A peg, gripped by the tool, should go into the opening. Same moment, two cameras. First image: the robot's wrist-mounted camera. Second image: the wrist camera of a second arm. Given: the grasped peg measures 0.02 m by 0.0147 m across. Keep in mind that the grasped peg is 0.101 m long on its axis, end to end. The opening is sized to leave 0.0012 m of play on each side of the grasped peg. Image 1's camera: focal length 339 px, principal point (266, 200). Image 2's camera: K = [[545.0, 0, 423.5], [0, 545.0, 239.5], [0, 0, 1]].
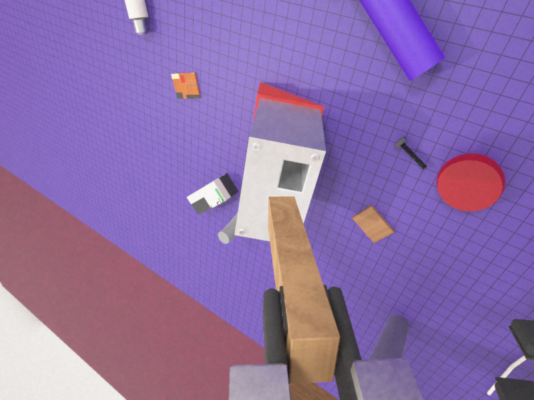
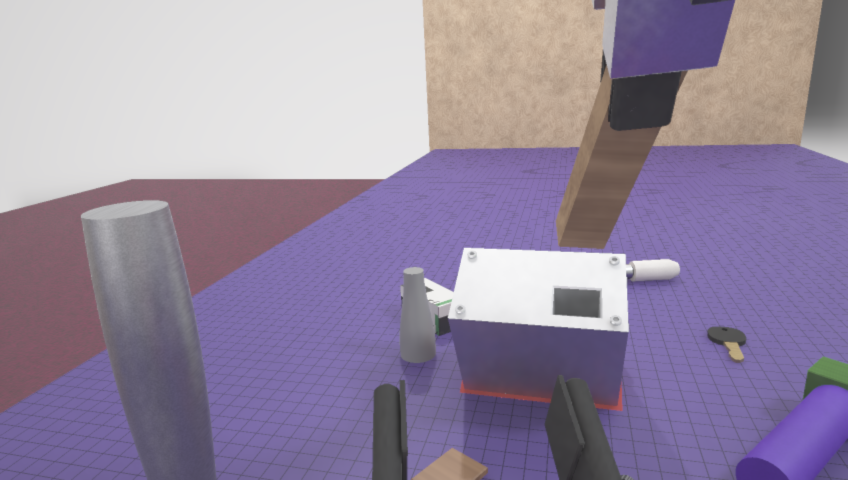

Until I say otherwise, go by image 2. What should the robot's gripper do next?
Tilt the peg's tail end 12° left and 6° to the far side, pivoting on its leading end. Turn it 9° clockwise, as seen from its tail end. Shift the peg 7 mm to the near side. Then push it straight in.
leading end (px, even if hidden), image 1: (280, 211)
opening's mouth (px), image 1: (293, 177)
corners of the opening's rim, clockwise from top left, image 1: (284, 160), (309, 165), (301, 192), (277, 188)
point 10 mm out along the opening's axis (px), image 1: (293, 185)
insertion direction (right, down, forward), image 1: [0.08, -0.60, 0.80]
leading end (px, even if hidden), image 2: (579, 235)
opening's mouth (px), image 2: (576, 301)
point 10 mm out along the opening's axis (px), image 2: (577, 288)
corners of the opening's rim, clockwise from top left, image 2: (554, 286), (600, 289), (600, 316), (552, 313)
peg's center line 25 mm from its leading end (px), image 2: (593, 198)
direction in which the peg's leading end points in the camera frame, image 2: [-0.01, 0.60, 0.80]
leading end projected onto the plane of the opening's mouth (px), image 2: (577, 290)
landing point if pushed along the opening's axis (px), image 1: (283, 175)
